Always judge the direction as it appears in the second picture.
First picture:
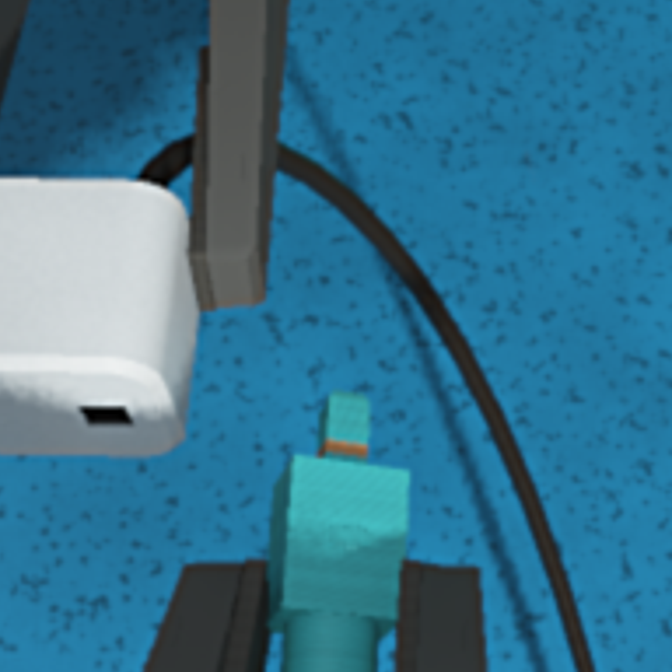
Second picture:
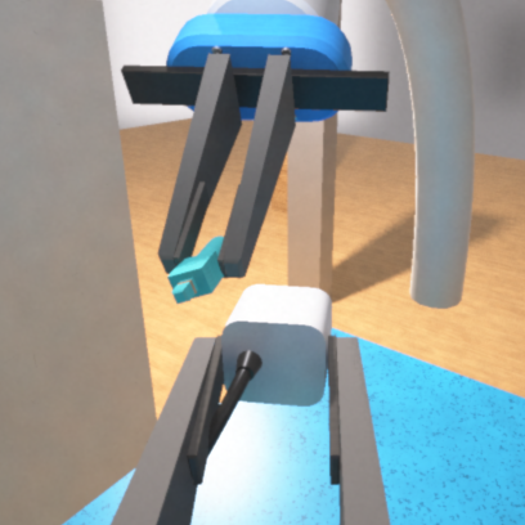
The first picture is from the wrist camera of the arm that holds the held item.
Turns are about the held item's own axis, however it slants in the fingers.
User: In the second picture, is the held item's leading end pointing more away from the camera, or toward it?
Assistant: toward
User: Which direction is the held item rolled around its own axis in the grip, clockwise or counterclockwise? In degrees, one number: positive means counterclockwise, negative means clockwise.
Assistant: 19
